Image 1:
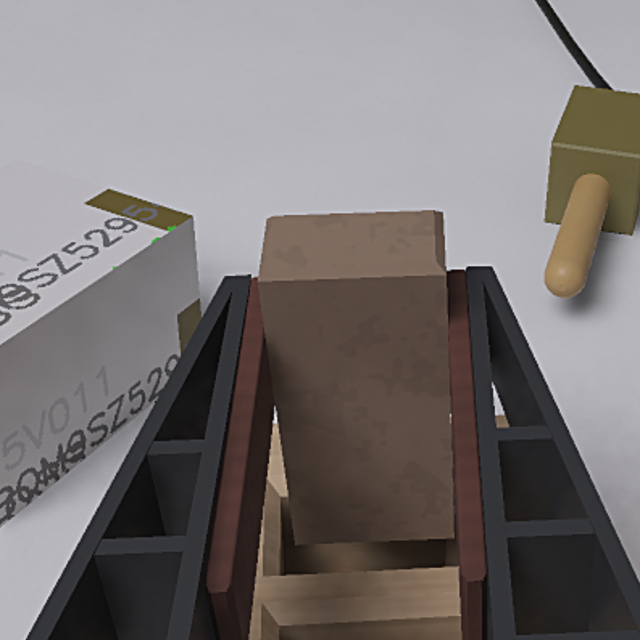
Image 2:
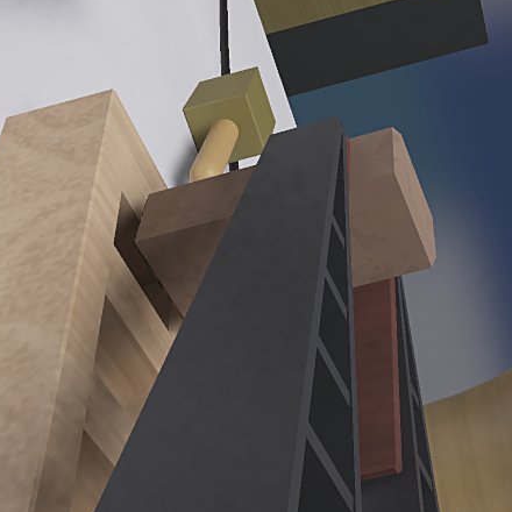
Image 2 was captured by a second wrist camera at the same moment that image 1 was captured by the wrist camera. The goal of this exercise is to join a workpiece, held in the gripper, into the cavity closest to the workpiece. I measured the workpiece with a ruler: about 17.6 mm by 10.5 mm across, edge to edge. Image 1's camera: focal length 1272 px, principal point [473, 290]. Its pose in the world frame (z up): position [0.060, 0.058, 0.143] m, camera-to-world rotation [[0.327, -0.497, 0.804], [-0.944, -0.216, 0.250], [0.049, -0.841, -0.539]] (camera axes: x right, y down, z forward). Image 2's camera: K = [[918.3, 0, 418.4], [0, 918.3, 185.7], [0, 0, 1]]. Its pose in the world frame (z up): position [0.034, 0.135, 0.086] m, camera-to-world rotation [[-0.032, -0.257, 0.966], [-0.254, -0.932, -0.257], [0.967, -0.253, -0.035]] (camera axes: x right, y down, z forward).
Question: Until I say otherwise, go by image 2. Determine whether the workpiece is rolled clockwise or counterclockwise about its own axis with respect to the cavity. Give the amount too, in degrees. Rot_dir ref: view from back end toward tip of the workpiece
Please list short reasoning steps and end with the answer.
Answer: Across its tip, its midline runs from [138, 223] to [187, 300]
Matched to the cavity, that would run from [138, 226] to [188, 297]
So it's rolled about 4° clockwise
Final answer: Clockwise, 4 degrees
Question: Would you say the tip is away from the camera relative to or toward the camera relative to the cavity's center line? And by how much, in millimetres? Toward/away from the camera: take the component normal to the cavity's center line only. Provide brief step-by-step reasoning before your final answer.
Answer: Image 2: tip at [164, 263], cavity at [155, 260]
Image 1: tip at [376, 512], cavity at [368, 518]
Let g be the gap along the axis, d the offset away from image 2's camera, and s the offset downward in image 2
s ≈ 0.7 mm
In image 2 it looks 1.1 mm out along the axis: 0.95 g + 0.32 d = 1.1
In image 1 it looks 0.9 mm across the axis (right is positive): 0.62 d + 0.79 s = 0.9
Solving: g = 1.0 mm, d = 0.6 mm
Final answer: Away, 0.6 mm
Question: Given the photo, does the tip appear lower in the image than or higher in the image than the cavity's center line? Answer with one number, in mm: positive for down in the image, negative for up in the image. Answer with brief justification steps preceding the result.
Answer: Tip at [164, 263], cavity at [155, 260]
Gap along the axis ≈ 1.0 mm
Pushed straight in, it lands at [157, 265]
Its miss has a component of 4.7 px down in the image
Scale that way ≈ 6.92 px/mm
Offset = 4.7 / 6.92 = 0.7 mm
Final answer: 0.7
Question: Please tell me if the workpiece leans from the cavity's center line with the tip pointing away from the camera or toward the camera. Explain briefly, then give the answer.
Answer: Tip at [164, 263]
30 mm back along its center line: [360, 211]
If it were straight, that would be at [364, 210]
The difference has a component of 2.2 px toward the camera
At about 0.72 px/mm, that's 2.2 / 0.72 = 3.1 mm
Its back end leans asin(3.1 / 30) = 6° that way, so its tip points away from the camera
Final answer: Away
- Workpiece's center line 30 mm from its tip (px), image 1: [358, 307]
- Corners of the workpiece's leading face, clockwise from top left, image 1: [309, 487], [443, 482], [445, 537], [305, 543]
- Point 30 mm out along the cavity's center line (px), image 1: [369, 301]
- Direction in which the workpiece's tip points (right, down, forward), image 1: [0.01, 0.79, 0.61]
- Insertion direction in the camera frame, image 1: [-0.05, 0.84, 0.54]
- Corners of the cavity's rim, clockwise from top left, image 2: [130, 181], [184, 274], [179, 338], [120, 244]
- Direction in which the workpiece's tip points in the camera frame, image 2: [-0.96, 0.25, 0.14]
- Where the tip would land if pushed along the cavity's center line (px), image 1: [376, 518]
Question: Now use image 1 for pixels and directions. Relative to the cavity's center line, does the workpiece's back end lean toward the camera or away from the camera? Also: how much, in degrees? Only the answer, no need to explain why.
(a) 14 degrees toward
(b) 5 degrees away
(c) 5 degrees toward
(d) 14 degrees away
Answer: c
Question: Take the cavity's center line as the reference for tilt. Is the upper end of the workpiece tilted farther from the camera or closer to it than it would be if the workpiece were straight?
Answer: closer
